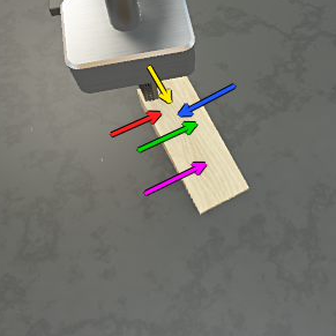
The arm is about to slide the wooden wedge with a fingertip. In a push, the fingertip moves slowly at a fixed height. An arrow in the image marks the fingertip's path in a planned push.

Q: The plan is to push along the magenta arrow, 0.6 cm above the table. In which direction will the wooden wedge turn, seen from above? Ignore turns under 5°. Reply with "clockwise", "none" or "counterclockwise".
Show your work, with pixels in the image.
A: The push goes from [145, 193] to [203, 164].
In the image, it goes mostly right.
The center of mass is at [183, 126].
The push's line passes below the center of mass.
Pushing right, below the center of mass, turns it counterclockwise.
Answer: counterclockwise
